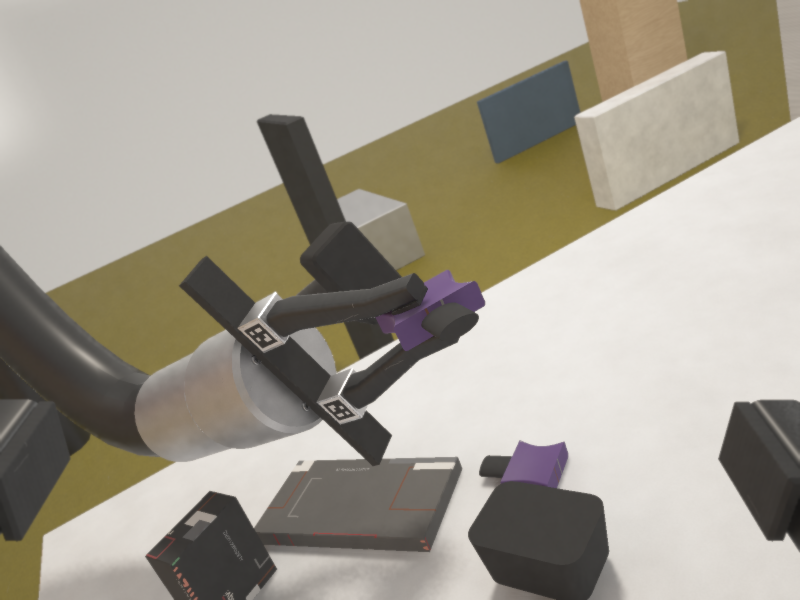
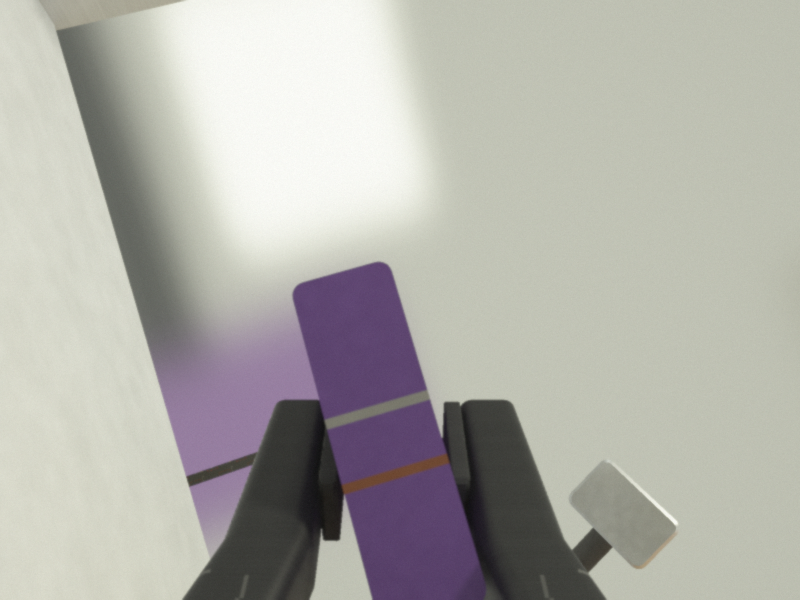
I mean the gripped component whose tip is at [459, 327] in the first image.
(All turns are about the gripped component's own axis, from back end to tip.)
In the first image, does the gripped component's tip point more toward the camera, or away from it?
toward
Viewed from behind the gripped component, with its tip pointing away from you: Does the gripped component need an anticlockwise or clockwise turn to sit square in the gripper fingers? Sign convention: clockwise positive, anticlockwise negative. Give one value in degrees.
+16.2
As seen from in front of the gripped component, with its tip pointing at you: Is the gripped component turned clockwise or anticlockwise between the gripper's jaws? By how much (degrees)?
clockwise, 16.2°
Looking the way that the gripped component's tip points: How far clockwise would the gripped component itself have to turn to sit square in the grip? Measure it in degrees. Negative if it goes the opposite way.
+16.2
